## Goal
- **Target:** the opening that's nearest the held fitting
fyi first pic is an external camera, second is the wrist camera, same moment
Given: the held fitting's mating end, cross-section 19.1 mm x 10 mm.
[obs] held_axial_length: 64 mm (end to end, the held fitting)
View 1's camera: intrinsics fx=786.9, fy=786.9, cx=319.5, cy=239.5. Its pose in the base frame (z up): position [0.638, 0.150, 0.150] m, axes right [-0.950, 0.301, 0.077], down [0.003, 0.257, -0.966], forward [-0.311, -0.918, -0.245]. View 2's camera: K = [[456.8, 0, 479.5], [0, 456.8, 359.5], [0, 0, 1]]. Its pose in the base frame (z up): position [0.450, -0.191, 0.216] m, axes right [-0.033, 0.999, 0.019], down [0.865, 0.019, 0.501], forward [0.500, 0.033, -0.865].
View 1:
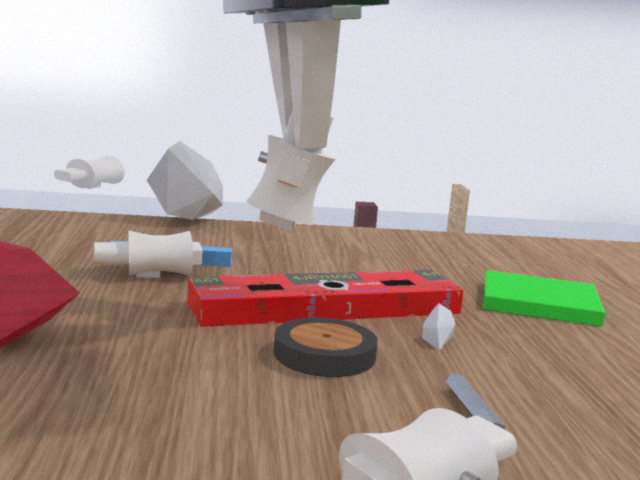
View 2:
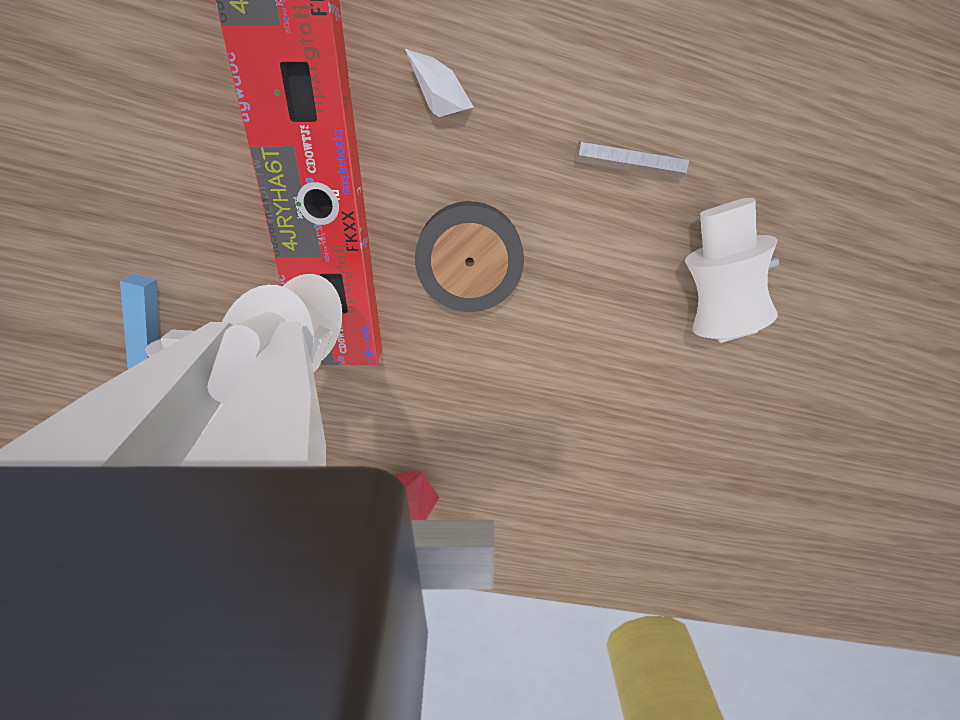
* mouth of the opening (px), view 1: [265, 287]
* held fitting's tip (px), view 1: [275, 224]
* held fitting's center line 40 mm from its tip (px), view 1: [299, 154]
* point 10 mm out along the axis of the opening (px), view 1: [266, 269]
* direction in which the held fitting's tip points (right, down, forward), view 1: [-0.33, 0.93, 0.19]
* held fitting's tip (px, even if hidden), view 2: [309, 320]
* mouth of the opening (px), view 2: [333, 294]
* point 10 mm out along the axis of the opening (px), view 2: [327, 302]
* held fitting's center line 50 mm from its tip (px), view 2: [256, 351]
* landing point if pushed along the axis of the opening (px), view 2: [332, 286]
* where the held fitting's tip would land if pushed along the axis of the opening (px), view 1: [271, 287]
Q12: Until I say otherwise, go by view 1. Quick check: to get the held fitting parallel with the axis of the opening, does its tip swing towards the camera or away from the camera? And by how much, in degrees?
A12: away, 2°
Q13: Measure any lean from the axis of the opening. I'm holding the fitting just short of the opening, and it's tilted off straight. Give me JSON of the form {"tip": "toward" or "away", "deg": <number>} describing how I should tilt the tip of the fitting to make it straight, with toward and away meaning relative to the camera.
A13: {"tip": "away", "deg": 2}
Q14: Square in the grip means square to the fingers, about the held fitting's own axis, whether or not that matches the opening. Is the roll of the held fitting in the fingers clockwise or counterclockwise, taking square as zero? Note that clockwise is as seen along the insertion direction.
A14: clockwise
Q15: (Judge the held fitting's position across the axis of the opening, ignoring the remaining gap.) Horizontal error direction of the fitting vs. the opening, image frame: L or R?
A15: R
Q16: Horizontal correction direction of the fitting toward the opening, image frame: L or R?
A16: L
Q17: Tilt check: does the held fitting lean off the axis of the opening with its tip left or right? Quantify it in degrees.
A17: left, 15°
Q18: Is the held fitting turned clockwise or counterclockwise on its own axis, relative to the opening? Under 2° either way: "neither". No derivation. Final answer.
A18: clockwise
